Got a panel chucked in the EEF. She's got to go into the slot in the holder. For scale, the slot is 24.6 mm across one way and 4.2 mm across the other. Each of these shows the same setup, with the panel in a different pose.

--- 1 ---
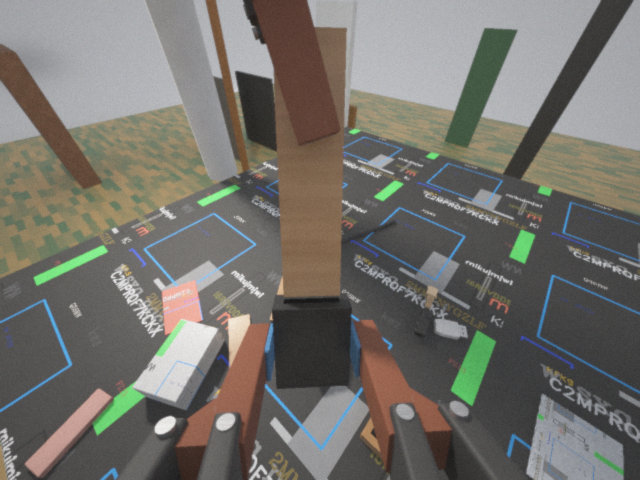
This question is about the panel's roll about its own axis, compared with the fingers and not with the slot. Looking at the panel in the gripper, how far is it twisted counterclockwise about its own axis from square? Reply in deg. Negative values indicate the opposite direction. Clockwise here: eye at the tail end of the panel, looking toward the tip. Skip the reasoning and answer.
0

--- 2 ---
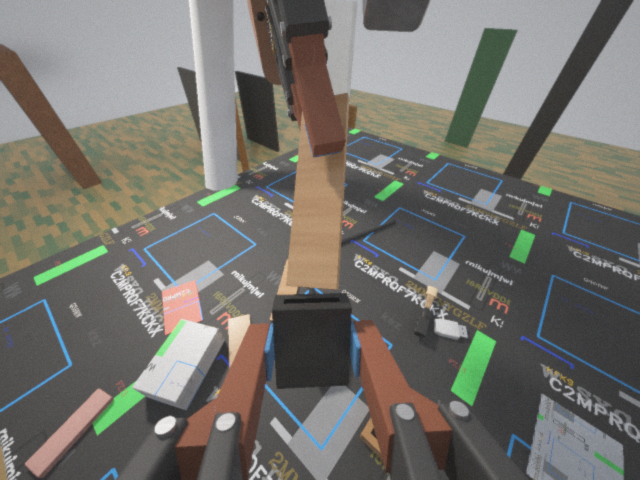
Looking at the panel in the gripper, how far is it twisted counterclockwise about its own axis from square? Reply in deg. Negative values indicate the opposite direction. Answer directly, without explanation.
-23

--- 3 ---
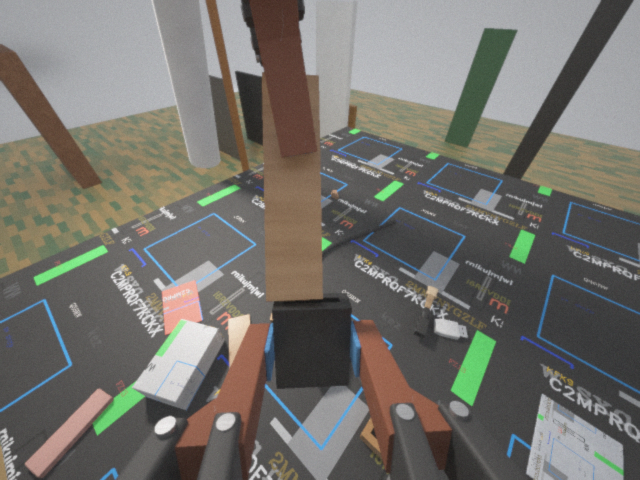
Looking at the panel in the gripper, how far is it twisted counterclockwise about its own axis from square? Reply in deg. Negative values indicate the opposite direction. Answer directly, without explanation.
0

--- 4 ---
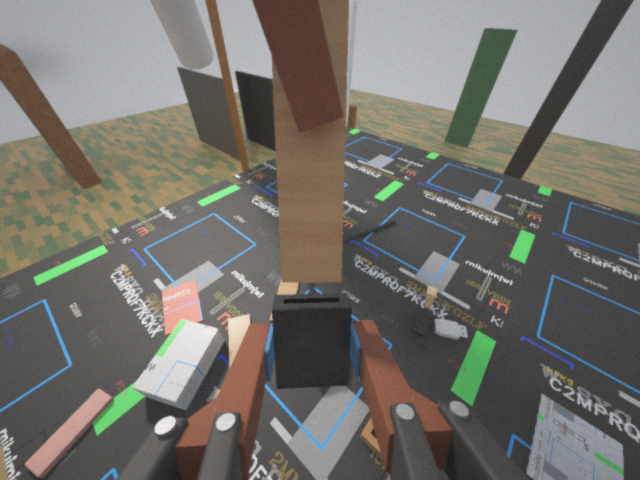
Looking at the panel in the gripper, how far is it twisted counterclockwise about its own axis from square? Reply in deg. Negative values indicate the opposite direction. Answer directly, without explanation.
-5

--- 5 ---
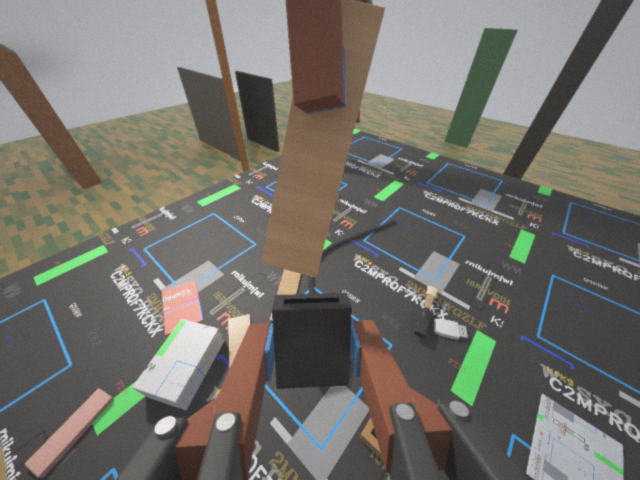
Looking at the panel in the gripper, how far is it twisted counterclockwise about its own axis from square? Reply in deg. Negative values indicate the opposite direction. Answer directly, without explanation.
18
